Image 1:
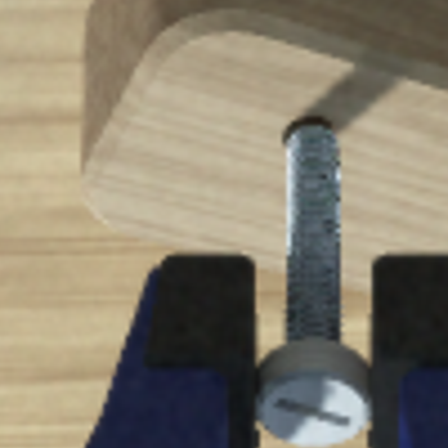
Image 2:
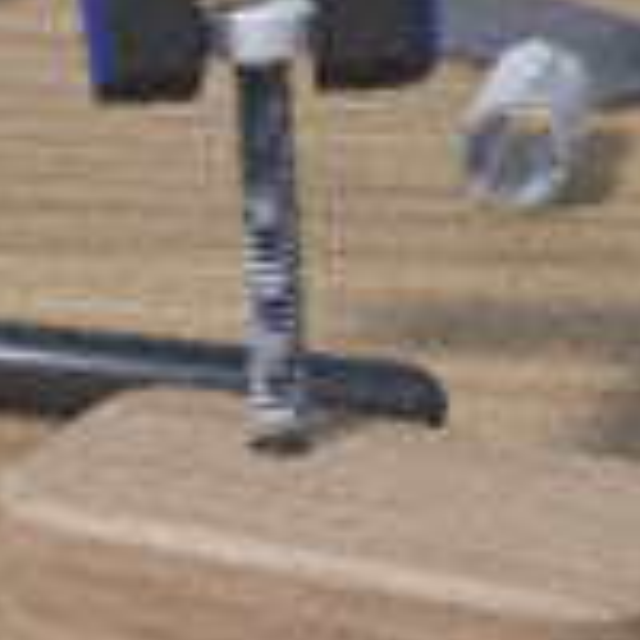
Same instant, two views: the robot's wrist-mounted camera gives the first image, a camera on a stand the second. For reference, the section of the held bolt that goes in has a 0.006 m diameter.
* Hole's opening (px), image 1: (309, 136)
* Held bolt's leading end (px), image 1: (313, 143)
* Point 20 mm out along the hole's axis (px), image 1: (324, 268)
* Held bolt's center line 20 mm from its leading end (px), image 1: (313, 265)
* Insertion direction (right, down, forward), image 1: [-0.08, -0.74, 0.67]
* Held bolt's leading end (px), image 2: (282, 418)
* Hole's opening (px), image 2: (279, 446)
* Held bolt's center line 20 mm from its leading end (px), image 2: (270, 213)
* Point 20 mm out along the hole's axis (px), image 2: (285, 245)
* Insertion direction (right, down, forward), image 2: [-0.02, 0.99, 0.14]
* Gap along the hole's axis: 2.4 mm
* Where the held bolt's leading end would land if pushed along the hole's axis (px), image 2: (281, 442)
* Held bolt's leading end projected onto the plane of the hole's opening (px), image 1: (311, 128)

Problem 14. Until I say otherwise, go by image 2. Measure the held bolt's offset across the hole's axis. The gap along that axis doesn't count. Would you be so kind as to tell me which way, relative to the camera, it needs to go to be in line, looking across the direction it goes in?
Toward the camera

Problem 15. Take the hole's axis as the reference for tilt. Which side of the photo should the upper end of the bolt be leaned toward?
The right.

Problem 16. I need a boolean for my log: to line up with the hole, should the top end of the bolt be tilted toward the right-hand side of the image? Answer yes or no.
yes

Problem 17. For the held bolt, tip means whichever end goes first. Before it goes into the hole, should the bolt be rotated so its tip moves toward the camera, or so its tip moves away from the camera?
It should be rotated so its tip moves away from the camera.

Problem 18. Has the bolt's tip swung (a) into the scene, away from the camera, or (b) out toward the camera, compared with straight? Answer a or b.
b
